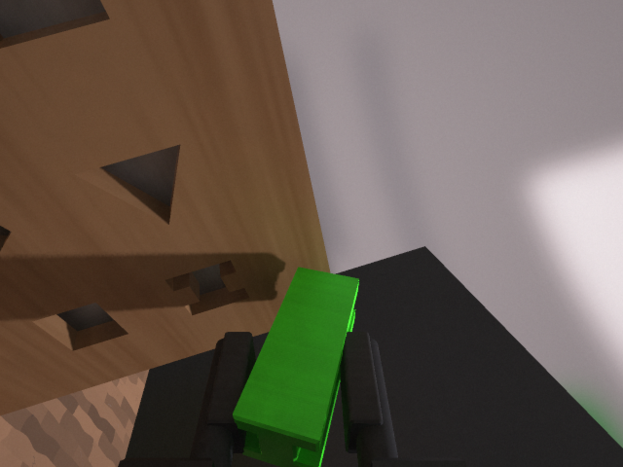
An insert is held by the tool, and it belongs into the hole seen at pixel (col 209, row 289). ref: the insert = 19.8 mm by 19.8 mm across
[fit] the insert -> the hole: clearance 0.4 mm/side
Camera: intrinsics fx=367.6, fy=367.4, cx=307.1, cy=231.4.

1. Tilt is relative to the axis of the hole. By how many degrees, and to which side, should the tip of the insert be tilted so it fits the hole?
29.1° to the left
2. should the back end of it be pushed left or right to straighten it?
right
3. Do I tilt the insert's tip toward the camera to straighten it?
Yes.
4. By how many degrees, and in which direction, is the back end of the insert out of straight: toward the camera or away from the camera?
8.1°, toward the camera
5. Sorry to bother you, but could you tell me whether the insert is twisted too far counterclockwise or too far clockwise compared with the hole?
Clockwise
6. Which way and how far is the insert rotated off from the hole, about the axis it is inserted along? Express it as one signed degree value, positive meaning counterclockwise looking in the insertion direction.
-10.0°
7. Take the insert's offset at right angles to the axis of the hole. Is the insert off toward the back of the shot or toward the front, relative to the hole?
Toward the back
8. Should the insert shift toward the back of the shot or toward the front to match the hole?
Toward the front
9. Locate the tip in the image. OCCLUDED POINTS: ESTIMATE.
(327, 292)
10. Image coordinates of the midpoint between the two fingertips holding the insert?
(297, 348)
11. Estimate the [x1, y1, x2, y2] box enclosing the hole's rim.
[168, 262, 247, 313]
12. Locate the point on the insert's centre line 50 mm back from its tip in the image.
(277, 447)
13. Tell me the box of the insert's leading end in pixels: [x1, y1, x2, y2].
[300, 267, 356, 316]
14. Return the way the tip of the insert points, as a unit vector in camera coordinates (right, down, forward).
[0.27, -0.59, 0.76]
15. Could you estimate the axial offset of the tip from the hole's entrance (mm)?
7.5 mm
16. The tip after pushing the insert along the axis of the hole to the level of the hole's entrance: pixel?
(321, 275)
